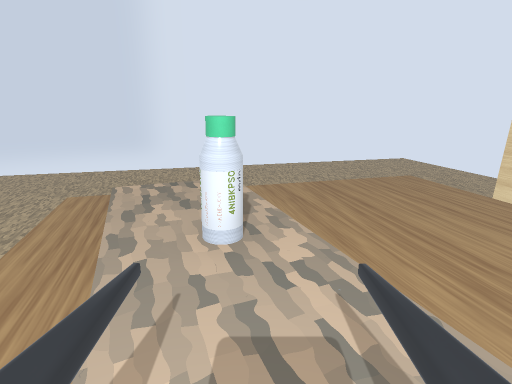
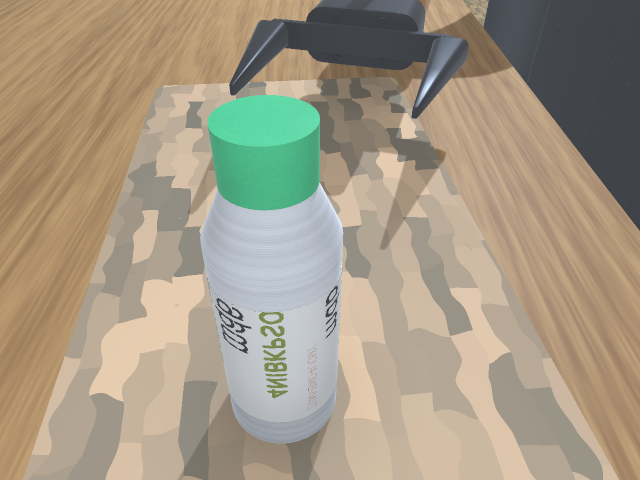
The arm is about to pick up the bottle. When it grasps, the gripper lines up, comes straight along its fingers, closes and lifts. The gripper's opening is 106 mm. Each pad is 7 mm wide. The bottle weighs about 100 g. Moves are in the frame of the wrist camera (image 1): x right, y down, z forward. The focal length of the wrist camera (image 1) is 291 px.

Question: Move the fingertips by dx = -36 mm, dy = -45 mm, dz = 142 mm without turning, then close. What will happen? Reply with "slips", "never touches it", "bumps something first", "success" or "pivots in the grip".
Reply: success

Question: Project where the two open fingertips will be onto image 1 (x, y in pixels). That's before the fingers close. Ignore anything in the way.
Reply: [160, 183] and [269, 184]

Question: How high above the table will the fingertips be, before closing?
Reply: 57 mm
